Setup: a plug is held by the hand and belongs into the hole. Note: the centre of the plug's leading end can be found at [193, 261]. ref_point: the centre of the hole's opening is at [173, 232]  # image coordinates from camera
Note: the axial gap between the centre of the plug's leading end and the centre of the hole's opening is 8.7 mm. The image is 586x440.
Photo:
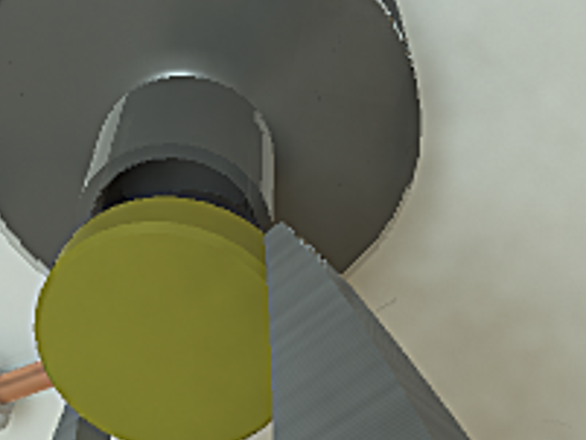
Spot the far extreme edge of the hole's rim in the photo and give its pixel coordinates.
[164, 299]

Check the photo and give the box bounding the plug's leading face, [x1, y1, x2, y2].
[118, 190, 270, 327]

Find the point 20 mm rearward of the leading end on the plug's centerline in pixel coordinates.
[170, 333]

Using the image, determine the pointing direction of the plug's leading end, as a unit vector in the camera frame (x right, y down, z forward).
[0.17, -0.53, 0.83]

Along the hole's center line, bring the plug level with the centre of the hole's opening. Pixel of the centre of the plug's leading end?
[197, 229]

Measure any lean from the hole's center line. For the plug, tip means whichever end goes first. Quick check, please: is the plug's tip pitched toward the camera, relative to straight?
No

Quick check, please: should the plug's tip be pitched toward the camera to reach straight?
Yes

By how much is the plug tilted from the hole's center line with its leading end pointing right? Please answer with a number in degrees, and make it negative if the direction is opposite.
5

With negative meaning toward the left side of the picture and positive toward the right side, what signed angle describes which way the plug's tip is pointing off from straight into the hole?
+5°
